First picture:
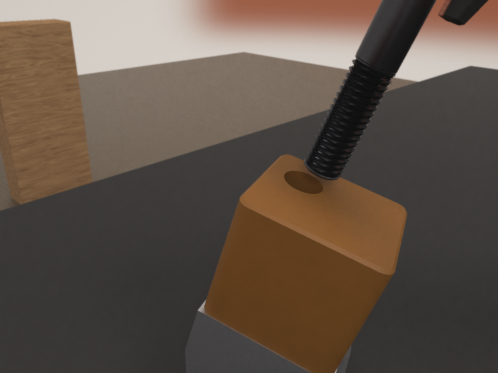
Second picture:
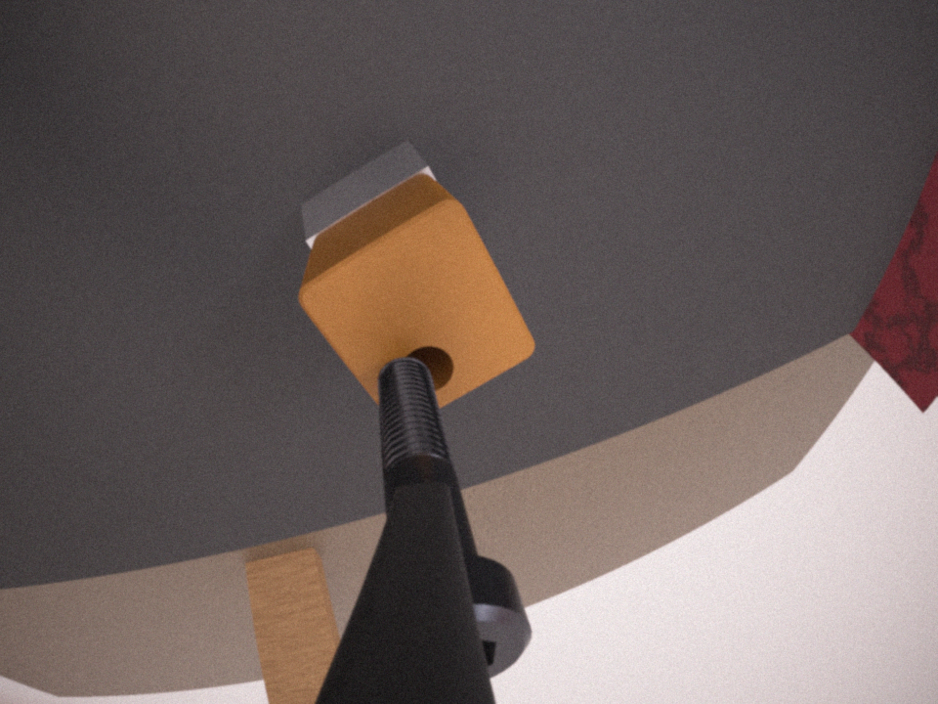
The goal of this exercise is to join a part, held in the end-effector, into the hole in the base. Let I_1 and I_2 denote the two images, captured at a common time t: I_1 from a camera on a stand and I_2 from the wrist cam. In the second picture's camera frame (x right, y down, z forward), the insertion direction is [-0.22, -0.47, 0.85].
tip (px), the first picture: (321, 169)
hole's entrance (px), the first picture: (303, 181)
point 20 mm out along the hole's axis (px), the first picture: (318, 146)
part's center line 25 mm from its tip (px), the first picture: (343, 126)
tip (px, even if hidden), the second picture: (404, 380)
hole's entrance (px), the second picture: (427, 370)
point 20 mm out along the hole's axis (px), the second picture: (435, 399)
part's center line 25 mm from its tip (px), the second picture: (410, 417)
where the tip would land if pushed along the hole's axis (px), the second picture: (402, 371)
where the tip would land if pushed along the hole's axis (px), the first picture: (316, 180)
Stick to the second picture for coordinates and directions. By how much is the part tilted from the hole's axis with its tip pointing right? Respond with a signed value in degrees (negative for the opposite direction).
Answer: 1
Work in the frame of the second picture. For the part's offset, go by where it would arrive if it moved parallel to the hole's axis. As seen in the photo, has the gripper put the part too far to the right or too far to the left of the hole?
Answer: It has put it too far to the left.
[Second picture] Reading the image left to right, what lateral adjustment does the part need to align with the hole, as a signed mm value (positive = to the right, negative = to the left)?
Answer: +9.0 mm
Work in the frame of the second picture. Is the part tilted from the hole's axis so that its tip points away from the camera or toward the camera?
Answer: away
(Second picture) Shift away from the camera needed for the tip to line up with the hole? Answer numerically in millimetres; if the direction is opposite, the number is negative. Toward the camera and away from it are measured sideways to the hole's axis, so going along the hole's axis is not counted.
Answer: 2.1
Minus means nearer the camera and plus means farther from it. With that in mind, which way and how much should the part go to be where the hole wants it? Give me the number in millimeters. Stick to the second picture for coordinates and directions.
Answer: +2.1 mm
